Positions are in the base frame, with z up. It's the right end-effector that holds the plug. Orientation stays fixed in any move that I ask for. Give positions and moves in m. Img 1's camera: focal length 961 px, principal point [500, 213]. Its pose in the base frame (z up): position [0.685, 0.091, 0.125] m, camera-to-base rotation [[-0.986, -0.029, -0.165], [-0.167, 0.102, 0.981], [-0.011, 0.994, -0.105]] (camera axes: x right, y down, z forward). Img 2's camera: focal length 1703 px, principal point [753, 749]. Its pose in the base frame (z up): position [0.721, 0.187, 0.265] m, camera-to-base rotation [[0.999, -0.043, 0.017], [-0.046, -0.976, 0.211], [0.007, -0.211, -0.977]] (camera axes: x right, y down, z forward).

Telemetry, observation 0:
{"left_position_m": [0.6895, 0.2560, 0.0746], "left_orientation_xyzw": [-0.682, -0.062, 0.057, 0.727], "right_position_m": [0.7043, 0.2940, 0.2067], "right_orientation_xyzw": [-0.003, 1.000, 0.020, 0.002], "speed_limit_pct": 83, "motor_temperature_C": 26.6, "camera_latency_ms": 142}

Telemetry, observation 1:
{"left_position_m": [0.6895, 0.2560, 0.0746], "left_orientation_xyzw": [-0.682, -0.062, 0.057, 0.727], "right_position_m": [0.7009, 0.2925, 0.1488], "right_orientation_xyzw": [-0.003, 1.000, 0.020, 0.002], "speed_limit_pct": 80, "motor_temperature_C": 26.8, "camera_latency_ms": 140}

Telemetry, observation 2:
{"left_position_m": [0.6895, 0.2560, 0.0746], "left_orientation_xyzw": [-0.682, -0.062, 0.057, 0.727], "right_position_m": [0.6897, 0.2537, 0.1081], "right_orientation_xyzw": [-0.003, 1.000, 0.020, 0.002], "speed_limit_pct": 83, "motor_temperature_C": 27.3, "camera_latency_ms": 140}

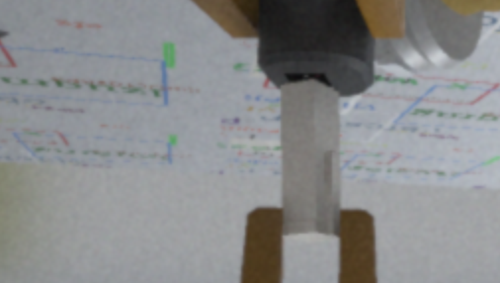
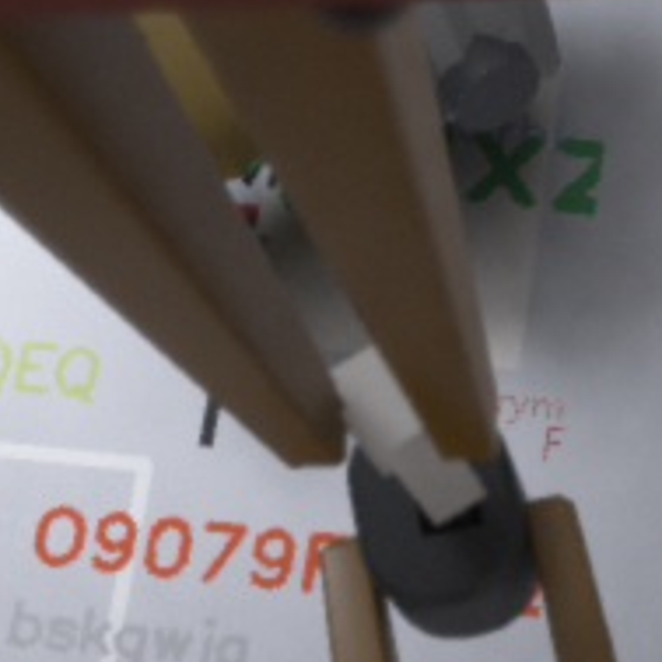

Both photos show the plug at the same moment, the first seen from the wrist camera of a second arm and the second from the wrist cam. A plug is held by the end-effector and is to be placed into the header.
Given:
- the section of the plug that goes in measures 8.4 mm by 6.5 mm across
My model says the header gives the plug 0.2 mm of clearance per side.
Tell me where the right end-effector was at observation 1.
[0.7009, 0.2925, 0.1488]
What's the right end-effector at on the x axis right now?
0.6897 m
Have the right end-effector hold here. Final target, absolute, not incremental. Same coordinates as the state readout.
[0.6897, 0.2537, 0.1081]
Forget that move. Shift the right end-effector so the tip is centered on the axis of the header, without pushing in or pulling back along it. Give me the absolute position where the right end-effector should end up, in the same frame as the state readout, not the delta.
[0.6899, 0.2523, 0.1080]
